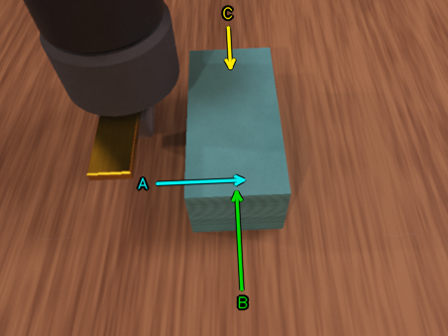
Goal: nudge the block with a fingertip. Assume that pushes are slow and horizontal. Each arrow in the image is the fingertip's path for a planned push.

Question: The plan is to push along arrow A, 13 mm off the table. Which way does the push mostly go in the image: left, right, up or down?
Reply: right

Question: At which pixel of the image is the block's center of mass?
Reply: (233, 134)

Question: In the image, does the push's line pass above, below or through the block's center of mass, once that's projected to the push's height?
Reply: Below it

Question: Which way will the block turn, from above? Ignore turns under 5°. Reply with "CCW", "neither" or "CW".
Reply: CCW
